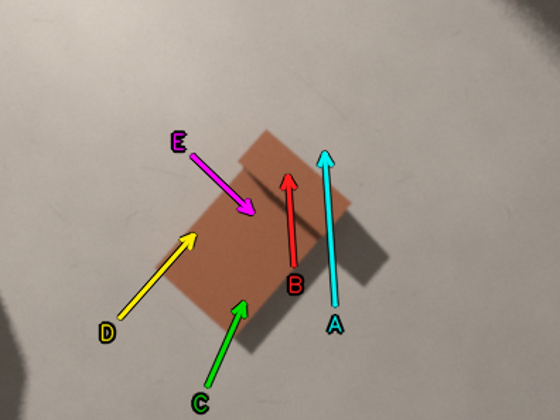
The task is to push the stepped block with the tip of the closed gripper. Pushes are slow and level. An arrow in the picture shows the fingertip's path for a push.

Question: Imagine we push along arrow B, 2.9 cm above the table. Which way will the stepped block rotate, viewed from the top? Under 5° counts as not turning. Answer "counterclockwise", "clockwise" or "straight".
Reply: counterclockwise
